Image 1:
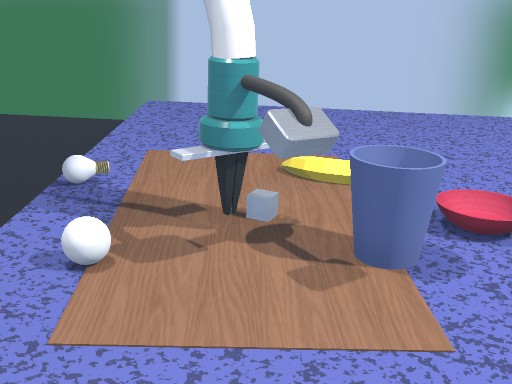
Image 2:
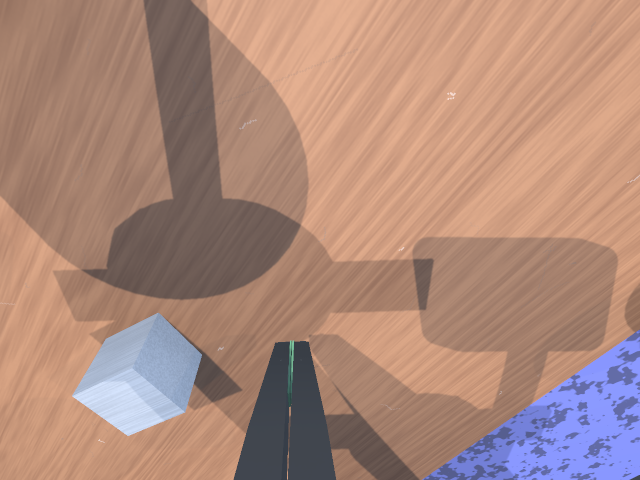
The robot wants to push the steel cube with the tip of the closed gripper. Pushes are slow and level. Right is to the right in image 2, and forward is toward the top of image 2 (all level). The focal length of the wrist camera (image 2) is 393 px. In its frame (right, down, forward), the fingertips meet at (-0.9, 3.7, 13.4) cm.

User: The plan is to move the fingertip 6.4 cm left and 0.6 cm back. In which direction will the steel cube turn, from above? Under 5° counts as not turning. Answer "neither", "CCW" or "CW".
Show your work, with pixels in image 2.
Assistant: The push goes from (292, 347) to (108, 363).
In image 2, it goes mostly left.
The center of mass is at (143, 373). Projected to the push's height, it's at (138, 385).
The push's line passes above the center of mass.
Pushing left, above the center of mass, turns it counterclockwise.
Answer: CCW

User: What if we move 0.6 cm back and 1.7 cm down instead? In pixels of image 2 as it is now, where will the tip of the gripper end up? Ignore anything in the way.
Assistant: (294, 325)

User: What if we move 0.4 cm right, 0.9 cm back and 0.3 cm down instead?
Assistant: (303, 360)

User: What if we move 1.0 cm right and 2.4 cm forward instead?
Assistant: (323, 291)
